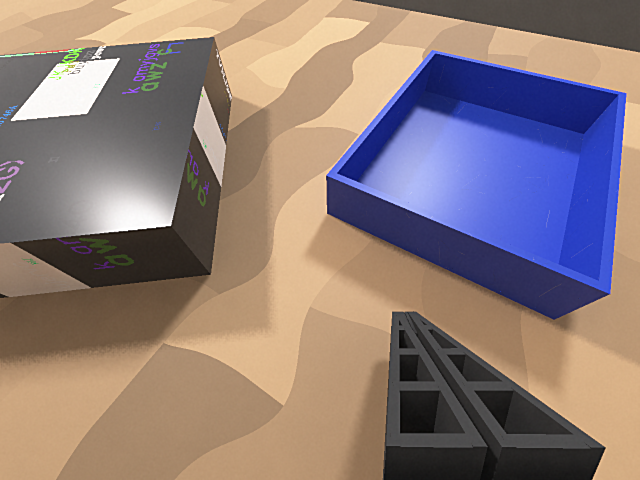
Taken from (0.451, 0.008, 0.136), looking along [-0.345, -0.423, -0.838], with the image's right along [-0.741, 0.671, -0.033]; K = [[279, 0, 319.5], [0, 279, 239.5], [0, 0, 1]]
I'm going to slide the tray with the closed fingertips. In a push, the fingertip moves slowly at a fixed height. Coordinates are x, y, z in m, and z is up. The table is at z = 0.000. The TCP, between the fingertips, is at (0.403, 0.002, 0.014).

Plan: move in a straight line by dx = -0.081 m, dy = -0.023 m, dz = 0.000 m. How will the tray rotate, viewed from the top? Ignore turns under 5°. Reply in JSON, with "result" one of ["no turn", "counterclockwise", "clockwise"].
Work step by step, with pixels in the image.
The push goes from (403, 320) to (462, 195).
In the image, it goes mostly up.
The center of mass is at (474, 160). Projected to the push's height, it's at (477, 154).
The push's line passes through the center of mass.
Pushing up, through the center of mass, slides it with almost no turn.
Answer: {"result": "no turn"}
